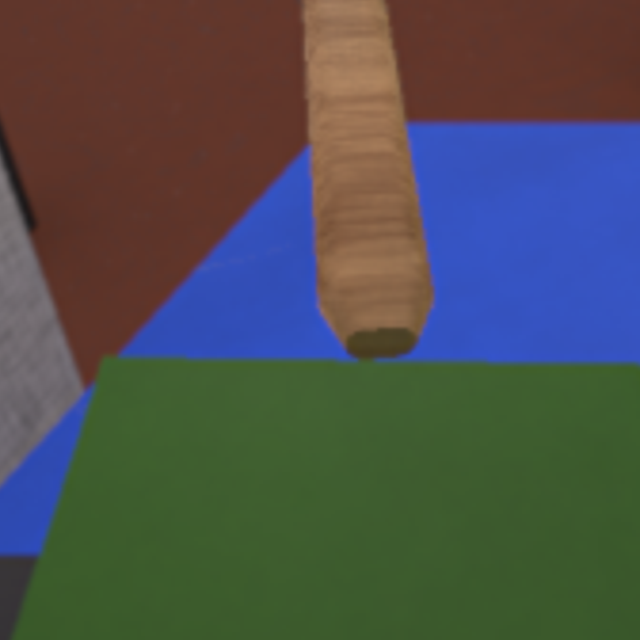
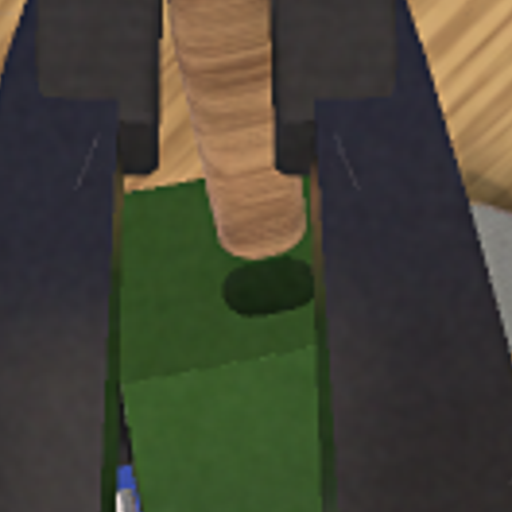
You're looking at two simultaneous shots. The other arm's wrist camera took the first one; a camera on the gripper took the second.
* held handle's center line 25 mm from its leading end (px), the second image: (247, 144)
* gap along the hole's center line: 10 mm
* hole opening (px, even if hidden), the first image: (390, 461)
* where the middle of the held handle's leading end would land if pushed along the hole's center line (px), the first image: (381, 459)
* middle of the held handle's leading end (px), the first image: (381, 343)
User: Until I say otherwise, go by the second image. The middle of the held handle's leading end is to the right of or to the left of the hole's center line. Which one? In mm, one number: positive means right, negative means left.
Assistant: -1
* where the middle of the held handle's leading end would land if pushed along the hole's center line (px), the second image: (265, 289)
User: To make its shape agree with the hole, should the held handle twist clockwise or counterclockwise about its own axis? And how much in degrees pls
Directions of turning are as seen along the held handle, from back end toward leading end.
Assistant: 1° counterclockwise
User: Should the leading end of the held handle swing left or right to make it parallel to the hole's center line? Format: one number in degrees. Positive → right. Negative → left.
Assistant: -3
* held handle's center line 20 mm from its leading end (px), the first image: (360, 155)
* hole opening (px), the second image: (270, 286)
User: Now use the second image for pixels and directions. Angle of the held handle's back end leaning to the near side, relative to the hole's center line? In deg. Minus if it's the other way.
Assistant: 9
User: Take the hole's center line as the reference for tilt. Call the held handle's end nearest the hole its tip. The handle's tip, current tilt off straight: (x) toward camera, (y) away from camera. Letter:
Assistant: y
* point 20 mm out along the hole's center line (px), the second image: (269, 190)
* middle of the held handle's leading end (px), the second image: (264, 242)
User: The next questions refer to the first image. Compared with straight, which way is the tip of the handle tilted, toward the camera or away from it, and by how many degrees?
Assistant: Away from the camera, 8°
